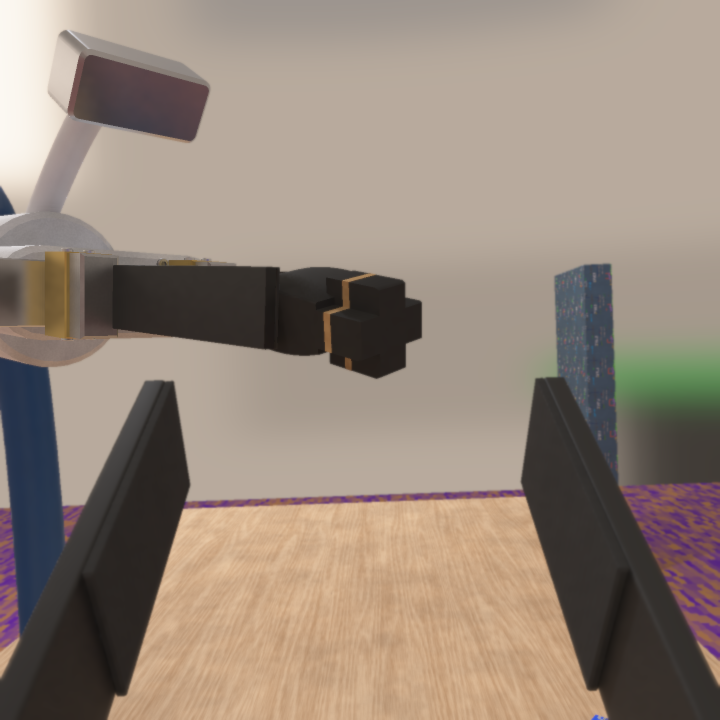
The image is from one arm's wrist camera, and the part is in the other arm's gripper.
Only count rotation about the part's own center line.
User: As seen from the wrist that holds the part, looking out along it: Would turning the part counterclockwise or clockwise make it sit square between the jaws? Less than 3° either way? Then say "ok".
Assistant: counterclockwise
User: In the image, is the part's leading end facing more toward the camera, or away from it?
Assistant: toward
